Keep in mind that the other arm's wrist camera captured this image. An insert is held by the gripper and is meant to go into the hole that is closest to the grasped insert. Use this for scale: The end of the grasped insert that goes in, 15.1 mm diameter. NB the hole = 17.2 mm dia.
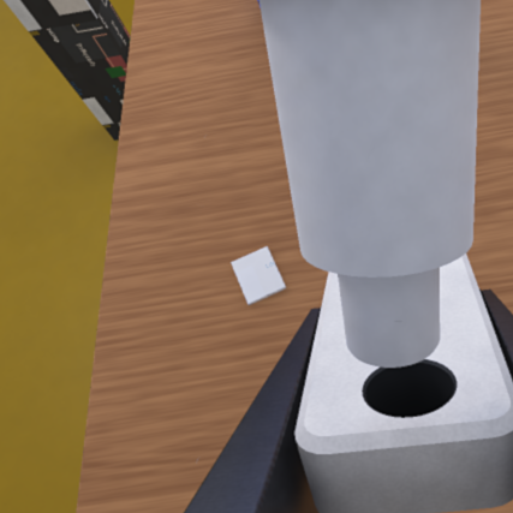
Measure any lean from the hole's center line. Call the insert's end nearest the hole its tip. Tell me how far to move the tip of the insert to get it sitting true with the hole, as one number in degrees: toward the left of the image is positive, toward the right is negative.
-3°
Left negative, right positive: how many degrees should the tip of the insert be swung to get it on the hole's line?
3°
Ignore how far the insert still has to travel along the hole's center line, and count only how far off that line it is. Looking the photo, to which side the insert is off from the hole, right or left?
Left
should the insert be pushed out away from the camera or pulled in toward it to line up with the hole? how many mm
pushed out away from the camera, 8.1 mm
